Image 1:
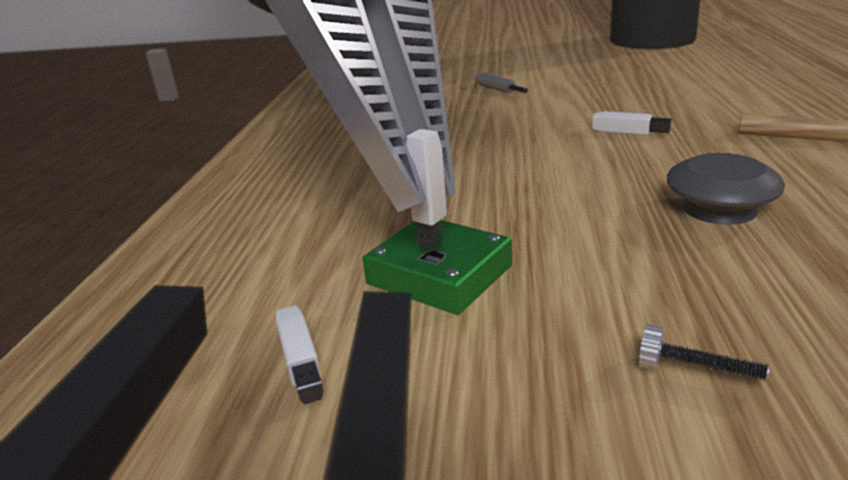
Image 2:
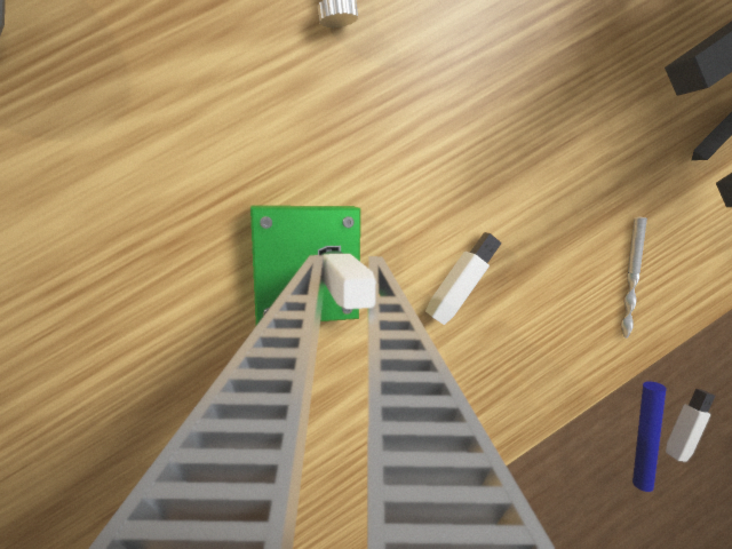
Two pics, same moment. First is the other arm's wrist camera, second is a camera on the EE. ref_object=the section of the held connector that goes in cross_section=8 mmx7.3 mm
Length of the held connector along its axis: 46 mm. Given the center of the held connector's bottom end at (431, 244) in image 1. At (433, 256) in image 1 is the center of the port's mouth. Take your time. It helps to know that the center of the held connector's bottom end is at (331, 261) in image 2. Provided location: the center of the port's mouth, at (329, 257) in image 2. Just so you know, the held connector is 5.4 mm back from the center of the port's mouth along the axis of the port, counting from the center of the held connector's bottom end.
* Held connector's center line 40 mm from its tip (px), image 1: (423, 150)
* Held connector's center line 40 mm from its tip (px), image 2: (354, 287)
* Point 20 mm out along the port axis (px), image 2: (338, 268)
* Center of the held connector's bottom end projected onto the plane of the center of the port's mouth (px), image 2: (328, 258)
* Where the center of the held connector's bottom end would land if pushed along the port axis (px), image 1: (432, 256)
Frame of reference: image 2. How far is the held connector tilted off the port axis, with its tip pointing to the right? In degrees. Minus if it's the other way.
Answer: -0.3
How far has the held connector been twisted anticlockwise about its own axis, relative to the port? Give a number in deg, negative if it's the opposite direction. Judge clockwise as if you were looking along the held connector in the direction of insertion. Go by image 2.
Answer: 0.0
